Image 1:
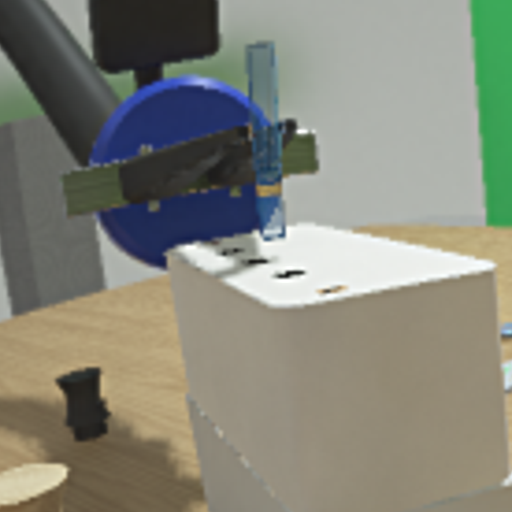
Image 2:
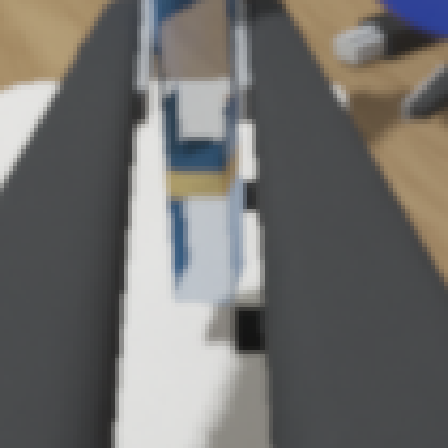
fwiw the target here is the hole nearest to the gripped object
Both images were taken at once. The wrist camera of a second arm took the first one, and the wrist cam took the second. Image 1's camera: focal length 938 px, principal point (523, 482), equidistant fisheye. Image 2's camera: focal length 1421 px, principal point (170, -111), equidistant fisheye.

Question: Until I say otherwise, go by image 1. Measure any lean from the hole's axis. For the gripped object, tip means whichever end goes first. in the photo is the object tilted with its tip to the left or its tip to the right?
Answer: left

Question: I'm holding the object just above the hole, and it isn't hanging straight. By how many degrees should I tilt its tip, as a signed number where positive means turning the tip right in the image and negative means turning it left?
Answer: 2°

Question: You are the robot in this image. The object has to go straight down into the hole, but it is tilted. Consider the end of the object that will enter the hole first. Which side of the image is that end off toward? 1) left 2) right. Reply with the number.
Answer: 1

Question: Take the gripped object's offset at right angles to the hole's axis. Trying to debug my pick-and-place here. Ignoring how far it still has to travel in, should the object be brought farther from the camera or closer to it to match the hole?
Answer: Closer

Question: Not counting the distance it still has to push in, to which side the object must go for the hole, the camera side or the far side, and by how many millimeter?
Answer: To the camera side, 1 mm.

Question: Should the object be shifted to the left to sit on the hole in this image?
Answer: Yes

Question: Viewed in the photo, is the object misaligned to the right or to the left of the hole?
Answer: Right

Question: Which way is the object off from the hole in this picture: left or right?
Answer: right

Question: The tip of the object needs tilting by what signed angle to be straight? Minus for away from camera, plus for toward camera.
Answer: +2°

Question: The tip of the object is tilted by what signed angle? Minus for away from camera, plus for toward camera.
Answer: -2°

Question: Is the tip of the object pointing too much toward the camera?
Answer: No
